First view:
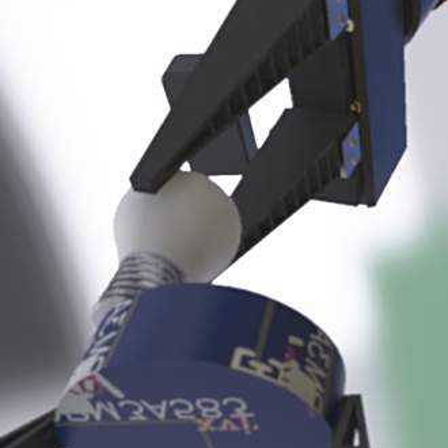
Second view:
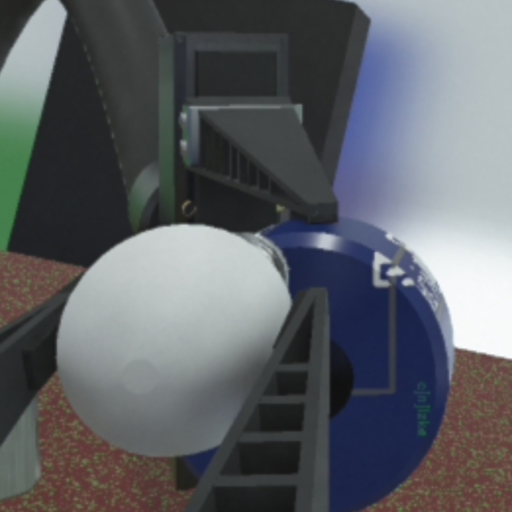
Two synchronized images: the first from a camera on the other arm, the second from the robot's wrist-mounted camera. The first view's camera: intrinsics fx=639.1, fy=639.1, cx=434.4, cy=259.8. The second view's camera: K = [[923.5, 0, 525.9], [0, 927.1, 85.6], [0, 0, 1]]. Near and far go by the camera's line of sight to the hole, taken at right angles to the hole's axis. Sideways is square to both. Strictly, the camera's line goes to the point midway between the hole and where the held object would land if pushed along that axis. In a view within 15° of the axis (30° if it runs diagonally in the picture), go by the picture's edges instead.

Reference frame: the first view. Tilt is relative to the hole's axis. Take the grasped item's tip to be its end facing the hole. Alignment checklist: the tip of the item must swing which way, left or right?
right
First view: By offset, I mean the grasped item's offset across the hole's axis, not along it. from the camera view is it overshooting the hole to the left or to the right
to the left
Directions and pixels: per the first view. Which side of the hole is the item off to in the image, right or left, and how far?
Left, 23.5 mm
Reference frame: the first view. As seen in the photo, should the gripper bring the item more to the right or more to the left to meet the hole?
It should bring it more to the right.
